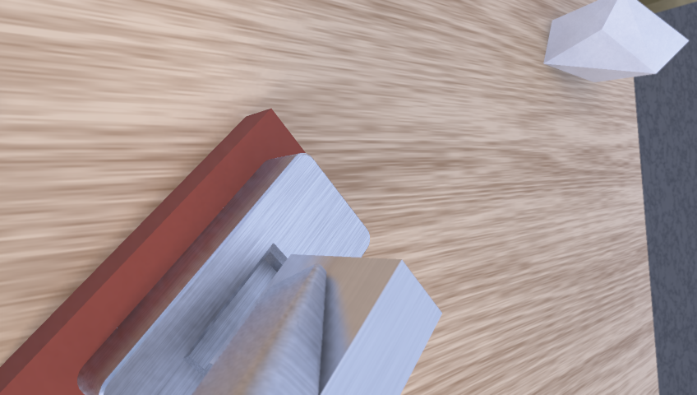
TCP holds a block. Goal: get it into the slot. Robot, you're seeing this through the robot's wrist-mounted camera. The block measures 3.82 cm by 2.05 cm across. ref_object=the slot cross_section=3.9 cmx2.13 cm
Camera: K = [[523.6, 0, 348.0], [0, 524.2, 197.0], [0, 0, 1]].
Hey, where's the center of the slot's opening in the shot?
(257, 323)
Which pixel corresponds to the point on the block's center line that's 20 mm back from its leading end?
(316, 336)
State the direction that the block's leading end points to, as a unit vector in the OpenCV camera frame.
[-0.67, 0.05, 0.74]
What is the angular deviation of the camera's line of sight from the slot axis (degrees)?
33.3
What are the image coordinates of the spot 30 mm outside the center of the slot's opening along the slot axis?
(319, 337)
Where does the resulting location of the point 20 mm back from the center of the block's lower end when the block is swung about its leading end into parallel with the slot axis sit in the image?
(316, 336)
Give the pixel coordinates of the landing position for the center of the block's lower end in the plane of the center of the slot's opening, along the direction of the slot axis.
(257, 323)
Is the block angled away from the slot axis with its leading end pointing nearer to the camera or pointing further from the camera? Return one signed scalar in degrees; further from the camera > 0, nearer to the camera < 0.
0.1
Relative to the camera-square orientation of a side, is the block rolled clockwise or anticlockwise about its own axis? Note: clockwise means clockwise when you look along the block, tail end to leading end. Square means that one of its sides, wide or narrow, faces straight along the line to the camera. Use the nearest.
Clockwise
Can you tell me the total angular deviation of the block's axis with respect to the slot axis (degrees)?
0.1
